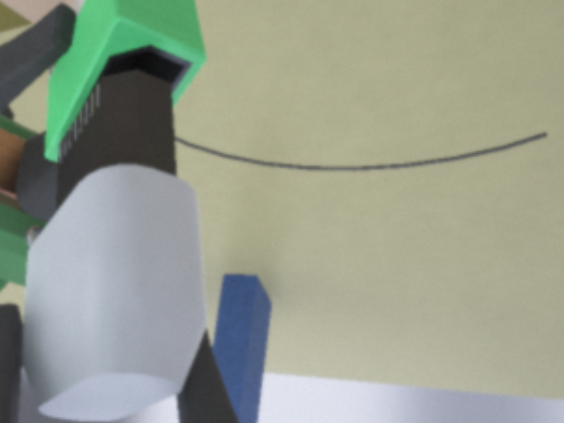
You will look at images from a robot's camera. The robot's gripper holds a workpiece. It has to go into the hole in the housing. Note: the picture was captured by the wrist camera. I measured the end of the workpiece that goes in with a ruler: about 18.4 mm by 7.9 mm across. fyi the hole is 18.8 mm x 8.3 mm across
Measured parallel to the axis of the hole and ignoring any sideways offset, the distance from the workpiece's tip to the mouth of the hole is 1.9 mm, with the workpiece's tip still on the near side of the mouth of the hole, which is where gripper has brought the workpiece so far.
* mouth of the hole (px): [119, 112]
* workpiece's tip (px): [106, 121]
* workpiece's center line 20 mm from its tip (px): [105, 255]
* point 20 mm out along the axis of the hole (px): [125, 228]
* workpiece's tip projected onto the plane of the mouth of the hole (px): [105, 111]
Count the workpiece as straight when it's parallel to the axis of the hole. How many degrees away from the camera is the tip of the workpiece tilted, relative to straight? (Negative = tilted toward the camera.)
-8.1°
